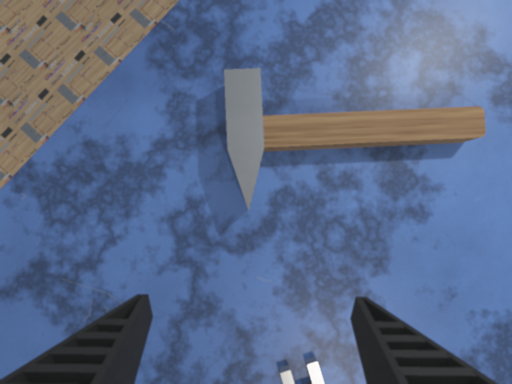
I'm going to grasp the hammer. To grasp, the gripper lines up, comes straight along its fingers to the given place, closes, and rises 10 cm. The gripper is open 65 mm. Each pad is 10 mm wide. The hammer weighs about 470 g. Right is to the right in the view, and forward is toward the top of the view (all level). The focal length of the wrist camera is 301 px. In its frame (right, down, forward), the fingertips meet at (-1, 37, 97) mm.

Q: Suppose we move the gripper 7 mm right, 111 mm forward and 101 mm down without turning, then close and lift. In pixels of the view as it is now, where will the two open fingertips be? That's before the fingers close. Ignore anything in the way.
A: (215, 85) and (312, 87)

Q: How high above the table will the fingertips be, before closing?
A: 40 mm

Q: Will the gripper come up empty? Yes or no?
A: Yes

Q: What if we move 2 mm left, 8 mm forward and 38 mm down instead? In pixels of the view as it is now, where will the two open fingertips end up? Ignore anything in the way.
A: (175, 258) and (320, 260)

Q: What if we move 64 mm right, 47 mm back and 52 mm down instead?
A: (317, 366) and (449, 367)

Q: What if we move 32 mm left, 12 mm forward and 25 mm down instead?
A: (92, 254) and (253, 256)

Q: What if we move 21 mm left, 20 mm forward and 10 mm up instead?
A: (65, 249) and (290, 252)
